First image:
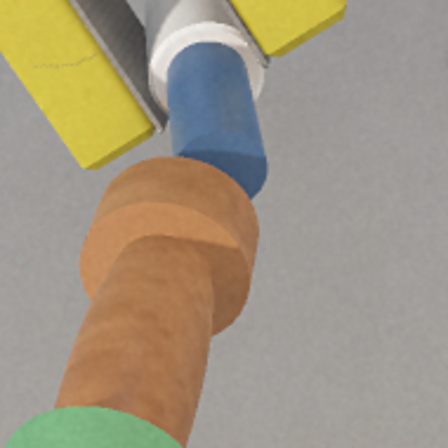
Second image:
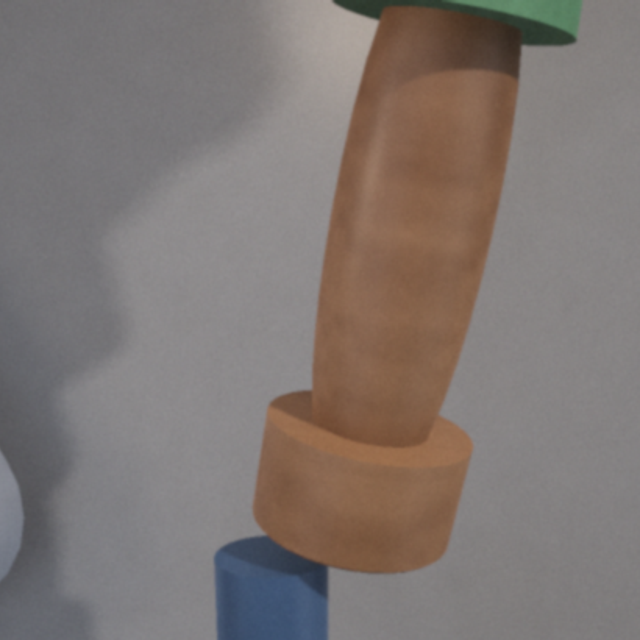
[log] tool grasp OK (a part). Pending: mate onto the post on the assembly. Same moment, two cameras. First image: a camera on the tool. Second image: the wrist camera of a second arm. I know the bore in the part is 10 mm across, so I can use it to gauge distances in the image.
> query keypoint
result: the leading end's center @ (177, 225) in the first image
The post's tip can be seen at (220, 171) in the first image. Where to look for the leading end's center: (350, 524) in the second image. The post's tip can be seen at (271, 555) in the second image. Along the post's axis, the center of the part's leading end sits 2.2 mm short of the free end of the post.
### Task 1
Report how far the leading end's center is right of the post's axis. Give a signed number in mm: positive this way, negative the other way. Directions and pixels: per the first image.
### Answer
-5.1

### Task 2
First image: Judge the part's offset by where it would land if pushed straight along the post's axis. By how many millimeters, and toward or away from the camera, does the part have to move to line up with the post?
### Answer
4.7 mm toward the camera.

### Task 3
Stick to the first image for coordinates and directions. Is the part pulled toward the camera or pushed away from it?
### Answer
pushed
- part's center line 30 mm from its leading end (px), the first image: (123, 413)
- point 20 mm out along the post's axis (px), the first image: (237, 284)
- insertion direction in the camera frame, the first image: [0.04, -0.52, 0.85]
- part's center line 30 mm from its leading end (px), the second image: (424, 159)
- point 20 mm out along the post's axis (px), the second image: (268, 317)
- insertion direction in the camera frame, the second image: [0.00, 0.96, 0.27]
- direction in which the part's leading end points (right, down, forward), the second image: [-0.16, 0.91, 0.38]
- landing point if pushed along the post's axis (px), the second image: (349, 547)
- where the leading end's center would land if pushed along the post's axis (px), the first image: (176, 214)

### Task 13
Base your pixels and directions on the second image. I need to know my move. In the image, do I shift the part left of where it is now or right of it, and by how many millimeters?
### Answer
Left of it, 6.7 mm

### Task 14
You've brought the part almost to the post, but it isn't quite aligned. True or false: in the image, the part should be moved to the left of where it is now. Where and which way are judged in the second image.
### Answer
True
